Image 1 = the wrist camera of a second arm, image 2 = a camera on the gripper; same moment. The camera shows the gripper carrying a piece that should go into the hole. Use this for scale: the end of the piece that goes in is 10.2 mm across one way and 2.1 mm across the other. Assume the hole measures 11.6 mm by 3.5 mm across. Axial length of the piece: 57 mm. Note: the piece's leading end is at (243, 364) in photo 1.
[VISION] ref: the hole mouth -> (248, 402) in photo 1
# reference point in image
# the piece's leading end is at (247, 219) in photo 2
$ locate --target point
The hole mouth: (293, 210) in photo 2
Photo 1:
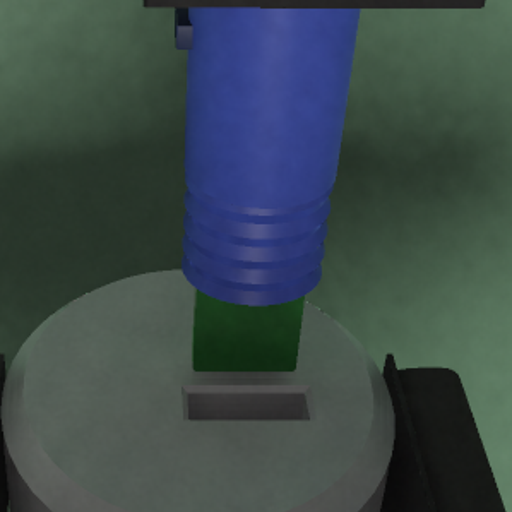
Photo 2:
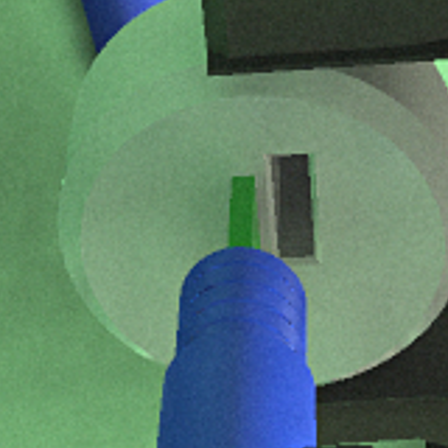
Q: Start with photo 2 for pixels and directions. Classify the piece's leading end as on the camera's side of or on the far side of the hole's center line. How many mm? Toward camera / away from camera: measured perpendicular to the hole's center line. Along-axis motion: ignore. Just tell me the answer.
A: 0.5 mm to the far side
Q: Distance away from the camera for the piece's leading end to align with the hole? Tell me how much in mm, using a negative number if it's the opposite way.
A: -0.5
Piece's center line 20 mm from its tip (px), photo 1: (256, 201)
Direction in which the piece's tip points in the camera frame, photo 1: [0.00, 0.84, 0.55]
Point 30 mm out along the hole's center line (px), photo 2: (288, 432)
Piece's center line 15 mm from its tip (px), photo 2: (242, 323)
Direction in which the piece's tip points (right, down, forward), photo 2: [-0.01, -0.73, 0.68]
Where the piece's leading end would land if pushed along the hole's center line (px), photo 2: (247, 213)
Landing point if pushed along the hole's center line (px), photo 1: (242, 371)
